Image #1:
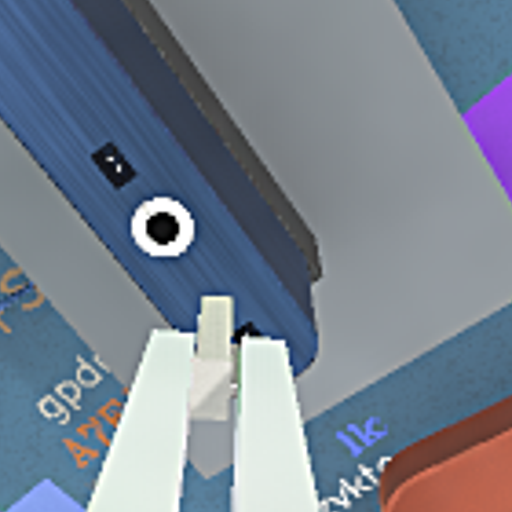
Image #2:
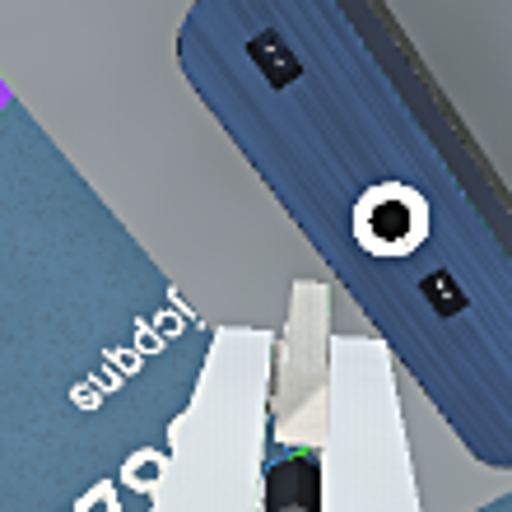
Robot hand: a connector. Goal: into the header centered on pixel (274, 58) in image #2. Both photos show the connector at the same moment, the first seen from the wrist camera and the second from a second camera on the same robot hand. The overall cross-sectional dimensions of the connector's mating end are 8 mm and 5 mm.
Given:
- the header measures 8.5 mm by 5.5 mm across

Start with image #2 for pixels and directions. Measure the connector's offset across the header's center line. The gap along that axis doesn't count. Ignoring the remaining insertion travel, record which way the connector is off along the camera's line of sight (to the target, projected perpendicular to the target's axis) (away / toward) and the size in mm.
Away, 22.5 mm

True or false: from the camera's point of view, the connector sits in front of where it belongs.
False

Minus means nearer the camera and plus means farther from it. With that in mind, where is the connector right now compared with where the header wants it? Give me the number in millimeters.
+22.5 mm

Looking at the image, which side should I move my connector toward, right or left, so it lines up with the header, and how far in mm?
Left, 9.3 mm

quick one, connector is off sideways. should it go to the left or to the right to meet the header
to the left

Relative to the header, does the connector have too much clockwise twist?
Yes.
